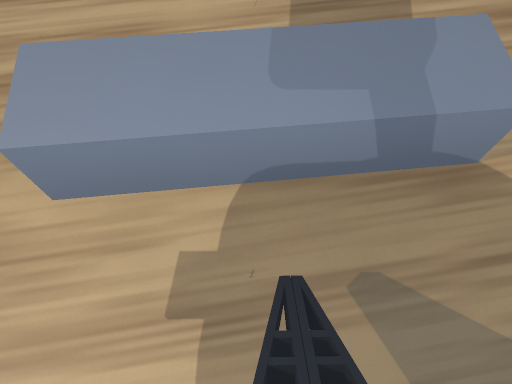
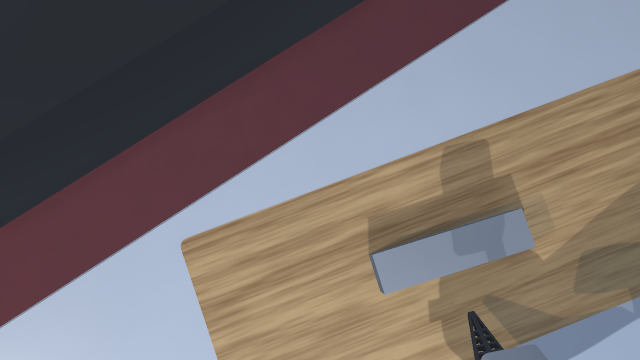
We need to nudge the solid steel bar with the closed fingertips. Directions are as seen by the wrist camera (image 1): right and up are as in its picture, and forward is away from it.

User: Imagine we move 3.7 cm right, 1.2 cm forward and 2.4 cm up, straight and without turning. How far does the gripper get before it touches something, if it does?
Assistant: All the way

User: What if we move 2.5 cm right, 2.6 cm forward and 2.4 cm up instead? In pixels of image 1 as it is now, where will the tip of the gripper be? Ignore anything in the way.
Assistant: (365, 186)

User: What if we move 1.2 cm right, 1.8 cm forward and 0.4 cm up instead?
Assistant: (326, 254)

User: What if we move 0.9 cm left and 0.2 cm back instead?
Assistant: (253, 286)

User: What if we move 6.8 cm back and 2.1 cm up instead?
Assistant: (382, 204)
